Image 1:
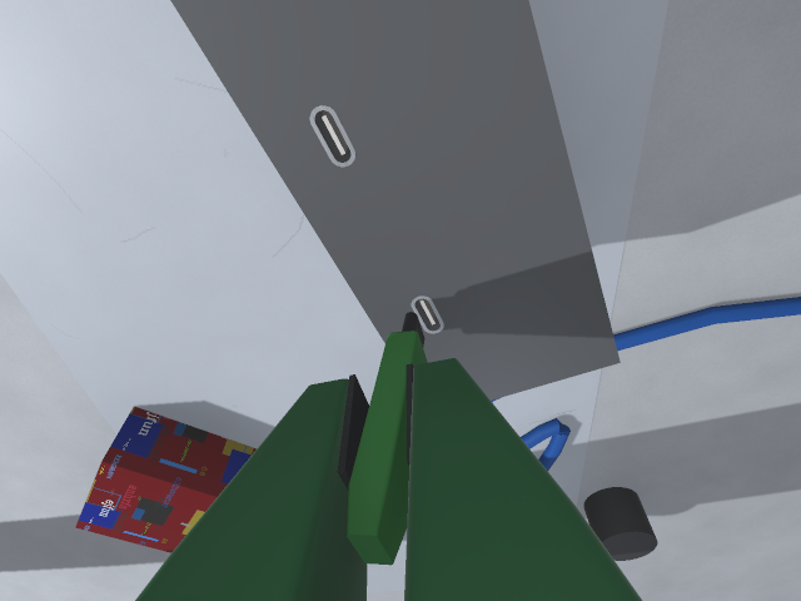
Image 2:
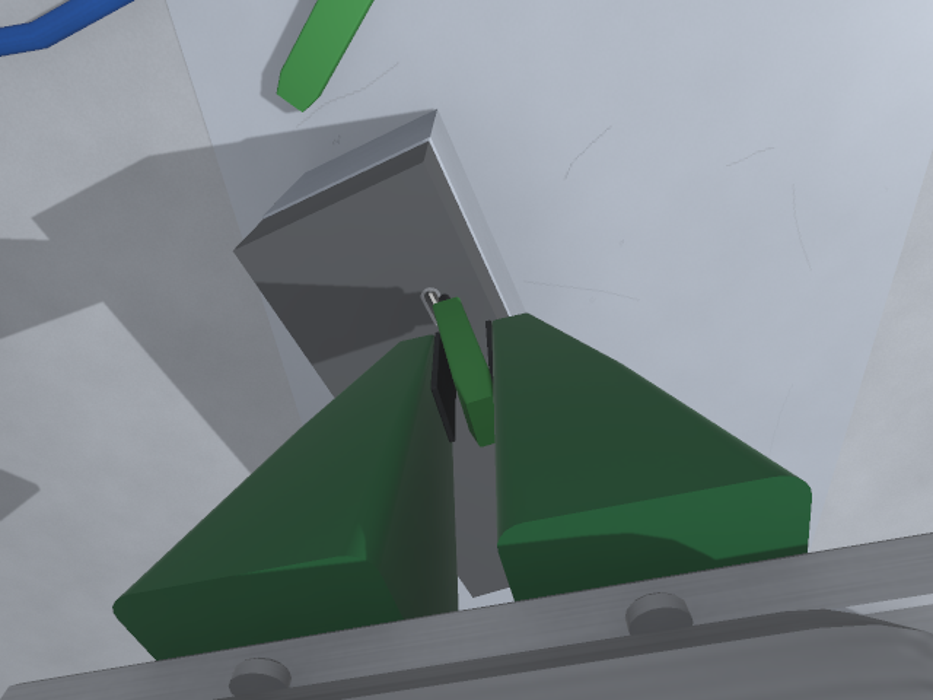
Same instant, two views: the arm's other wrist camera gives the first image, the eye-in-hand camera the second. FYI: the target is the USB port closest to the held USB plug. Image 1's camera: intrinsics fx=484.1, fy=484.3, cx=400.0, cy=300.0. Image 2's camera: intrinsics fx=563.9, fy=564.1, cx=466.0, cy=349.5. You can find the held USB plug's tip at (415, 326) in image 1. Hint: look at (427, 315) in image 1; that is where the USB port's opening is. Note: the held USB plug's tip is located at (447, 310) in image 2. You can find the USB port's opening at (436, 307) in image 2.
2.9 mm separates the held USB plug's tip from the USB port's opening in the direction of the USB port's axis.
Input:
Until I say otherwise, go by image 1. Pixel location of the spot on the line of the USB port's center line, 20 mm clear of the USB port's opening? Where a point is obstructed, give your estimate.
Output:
(432, 388)
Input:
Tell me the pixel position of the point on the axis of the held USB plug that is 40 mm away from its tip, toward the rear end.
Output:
(375, 527)
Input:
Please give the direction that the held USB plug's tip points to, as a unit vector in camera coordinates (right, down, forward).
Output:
[0.16, -0.64, 0.75]
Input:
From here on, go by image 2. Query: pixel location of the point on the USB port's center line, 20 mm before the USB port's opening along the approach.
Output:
(432, 354)
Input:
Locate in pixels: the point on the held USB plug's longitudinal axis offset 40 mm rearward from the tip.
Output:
(482, 411)
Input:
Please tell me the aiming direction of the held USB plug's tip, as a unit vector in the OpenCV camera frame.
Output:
[-0.16, -0.45, 0.88]
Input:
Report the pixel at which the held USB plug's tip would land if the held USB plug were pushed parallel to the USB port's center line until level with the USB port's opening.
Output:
(448, 304)
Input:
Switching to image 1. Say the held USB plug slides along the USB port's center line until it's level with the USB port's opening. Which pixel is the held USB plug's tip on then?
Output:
(415, 317)
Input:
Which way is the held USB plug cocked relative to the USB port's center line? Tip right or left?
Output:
right
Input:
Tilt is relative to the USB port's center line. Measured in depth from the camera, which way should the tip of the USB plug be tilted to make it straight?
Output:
Away from the camera
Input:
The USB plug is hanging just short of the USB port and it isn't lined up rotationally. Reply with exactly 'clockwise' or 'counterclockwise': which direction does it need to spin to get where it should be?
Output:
counterclockwise
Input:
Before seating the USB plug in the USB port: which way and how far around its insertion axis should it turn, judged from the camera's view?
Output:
counterclockwise 10°
